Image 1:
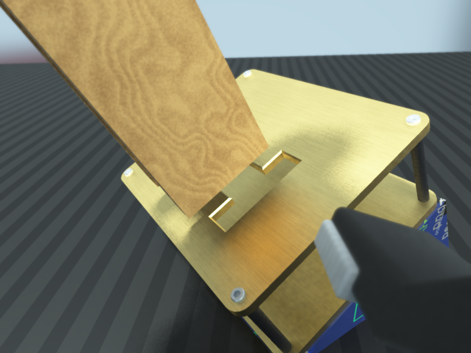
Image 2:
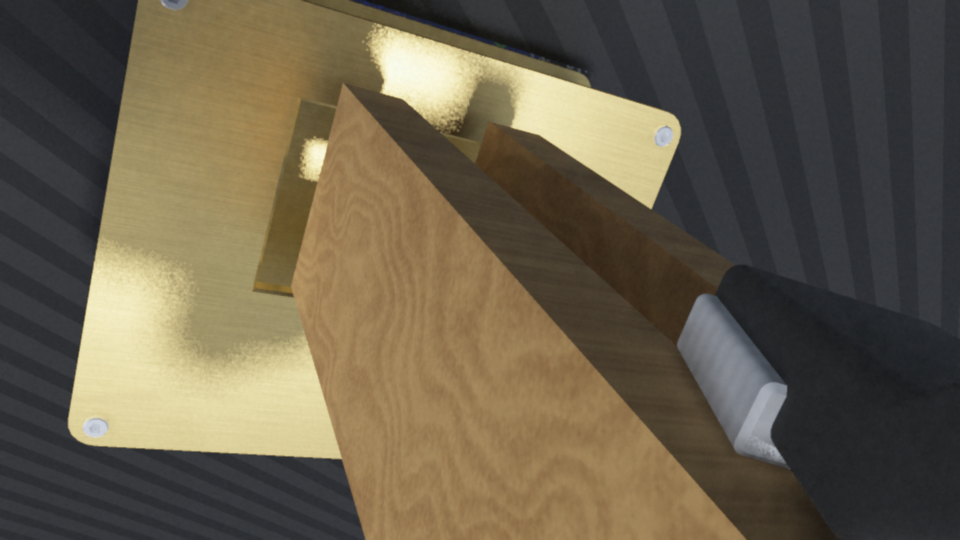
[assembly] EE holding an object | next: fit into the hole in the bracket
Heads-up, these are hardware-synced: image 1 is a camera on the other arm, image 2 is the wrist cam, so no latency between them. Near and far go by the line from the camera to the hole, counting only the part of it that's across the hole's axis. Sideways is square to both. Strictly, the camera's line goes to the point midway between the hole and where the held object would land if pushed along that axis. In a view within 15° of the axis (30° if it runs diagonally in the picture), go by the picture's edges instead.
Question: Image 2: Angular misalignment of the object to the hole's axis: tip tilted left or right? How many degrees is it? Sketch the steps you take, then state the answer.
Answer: Tip at [416, 209]
50 mm back along its center line: [505, 325]
If it were straight, that would be at [505, 325]
The difference has a component of 0.0 px right
At about 6.37 px/mm, that's 0.0 / 6.37 = 0.0 mm
Its tail end leans asin(0.0 / 50) = 0° that way
Answer: 0°
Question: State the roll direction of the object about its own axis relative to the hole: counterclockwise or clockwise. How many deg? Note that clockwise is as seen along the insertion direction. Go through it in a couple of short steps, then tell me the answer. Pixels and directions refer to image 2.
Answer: Across its tip, its midline runs from [389, 300] to [446, 110]
Matched to the hole, that would run from [389, 300] to [447, 110]
So it's rolled about 0°
Answer: 0°
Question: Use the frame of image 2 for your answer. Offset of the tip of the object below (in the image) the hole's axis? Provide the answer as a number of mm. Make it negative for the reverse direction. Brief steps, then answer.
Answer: Tip at [416, 209], hole at [374, 217]
Gap along the axis ≈ 13.3 mm
Pushed straight in, it lands at [400, 188]
Its miss has a component of 25.7 px toward the top of the picture
Scale that way ≈ 4.3 px/mm
Offset = 25.7 / 4.3 = 6.0 mm
Answer: -6.0
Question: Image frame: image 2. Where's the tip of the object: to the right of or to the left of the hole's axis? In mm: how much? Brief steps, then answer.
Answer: Tip at [416, 209], hole at [374, 217]
Gap along the axis ≈ 13.3 mm
Pushed straight in, it lands at [400, 188]
Its miss has a component of 28.4 px right
Scale that way ≈ 4.52 px/mm
Offset = 28.4 / 4.52 = 6.3 mm
Answer: 6.3 mm right
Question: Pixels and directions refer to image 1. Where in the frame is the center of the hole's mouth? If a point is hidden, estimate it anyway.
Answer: [235, 175]
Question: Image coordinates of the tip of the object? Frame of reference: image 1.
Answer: [204, 163]
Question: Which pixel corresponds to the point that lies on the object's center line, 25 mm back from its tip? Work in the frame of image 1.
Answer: [173, 118]
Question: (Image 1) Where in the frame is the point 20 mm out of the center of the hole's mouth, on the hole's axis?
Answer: [215, 143]
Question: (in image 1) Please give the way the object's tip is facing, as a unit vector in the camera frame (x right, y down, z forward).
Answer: [0.41, 0.65, 0.63]
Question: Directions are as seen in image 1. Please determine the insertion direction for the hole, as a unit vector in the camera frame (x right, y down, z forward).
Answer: [0.41, 0.65, 0.63]
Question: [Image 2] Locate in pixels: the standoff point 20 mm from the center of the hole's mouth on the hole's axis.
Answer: [396, 253]
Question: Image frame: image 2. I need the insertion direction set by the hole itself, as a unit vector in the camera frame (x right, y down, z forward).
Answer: [-0.33, -0.41, 0.85]
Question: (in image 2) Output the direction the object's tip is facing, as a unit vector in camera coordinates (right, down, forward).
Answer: [-0.33, -0.41, 0.85]
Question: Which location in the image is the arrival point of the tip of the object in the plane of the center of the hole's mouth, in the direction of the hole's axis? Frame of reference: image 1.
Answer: [218, 183]
